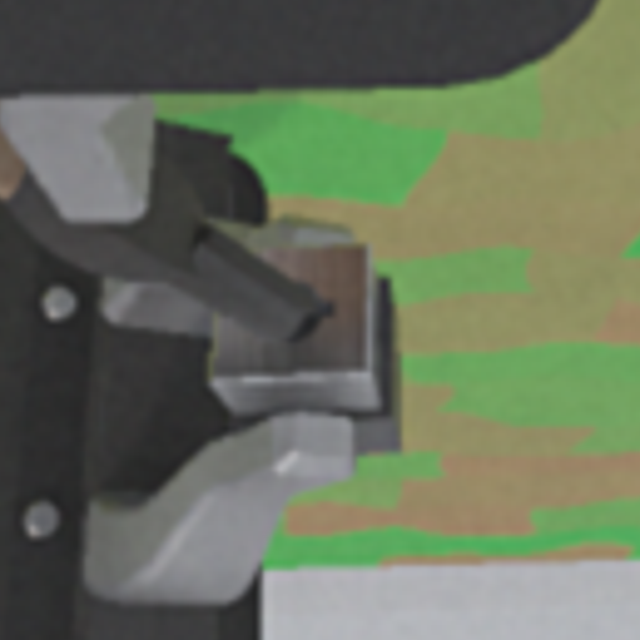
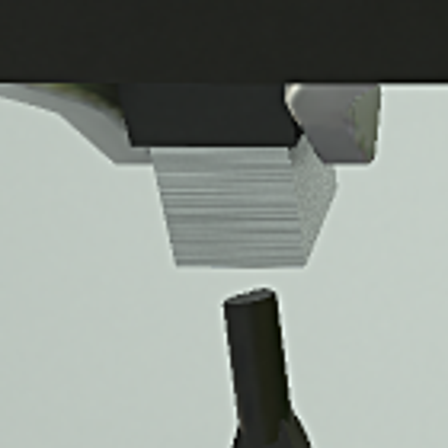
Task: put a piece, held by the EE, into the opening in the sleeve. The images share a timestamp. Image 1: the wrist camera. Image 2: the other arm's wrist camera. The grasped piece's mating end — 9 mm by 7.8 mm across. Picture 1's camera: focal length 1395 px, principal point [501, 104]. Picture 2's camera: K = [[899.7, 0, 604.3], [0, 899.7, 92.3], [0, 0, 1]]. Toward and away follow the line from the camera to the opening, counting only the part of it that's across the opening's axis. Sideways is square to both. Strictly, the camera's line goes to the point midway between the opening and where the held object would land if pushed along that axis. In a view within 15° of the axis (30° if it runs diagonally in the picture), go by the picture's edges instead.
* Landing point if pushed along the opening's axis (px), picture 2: [237, 227]
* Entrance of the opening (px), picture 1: [291, 310]
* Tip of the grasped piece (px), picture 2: [249, 296]
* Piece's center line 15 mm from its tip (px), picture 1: [205, 264]
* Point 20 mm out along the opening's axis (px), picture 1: [270, 262]
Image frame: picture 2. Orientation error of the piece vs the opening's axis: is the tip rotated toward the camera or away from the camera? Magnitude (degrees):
Away, 25°
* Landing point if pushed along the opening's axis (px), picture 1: [291, 339]
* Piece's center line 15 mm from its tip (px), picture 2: [262, 392]
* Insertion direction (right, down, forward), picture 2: [0.03, -0.90, -0.44]
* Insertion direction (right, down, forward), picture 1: [-0.01, 0.41, 0.91]
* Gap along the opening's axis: 12.9 mm
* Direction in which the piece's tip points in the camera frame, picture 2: [-0.11, -0.99, -0.04]
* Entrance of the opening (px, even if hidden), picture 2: [262, 227]
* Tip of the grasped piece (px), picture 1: [278, 311]
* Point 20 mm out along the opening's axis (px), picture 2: [280, 333]
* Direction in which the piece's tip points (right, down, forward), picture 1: [0.40, 0.46, 0.79]
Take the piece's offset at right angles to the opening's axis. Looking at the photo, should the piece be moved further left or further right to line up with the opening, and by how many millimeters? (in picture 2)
Further right, 3.4 mm
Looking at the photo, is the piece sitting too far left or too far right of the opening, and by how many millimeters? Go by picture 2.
Too far left, 3.4 mm
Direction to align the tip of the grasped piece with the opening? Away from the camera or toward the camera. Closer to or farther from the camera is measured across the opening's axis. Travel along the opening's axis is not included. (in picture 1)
Away
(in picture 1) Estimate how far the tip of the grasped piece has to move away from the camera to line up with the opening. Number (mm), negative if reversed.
3.4
